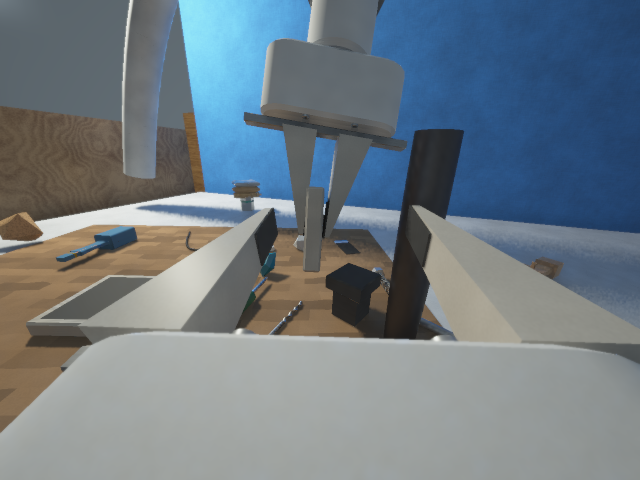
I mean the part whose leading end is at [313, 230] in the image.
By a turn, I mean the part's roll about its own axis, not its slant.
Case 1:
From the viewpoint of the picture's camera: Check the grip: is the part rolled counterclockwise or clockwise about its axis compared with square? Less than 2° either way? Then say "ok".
counterclockwise
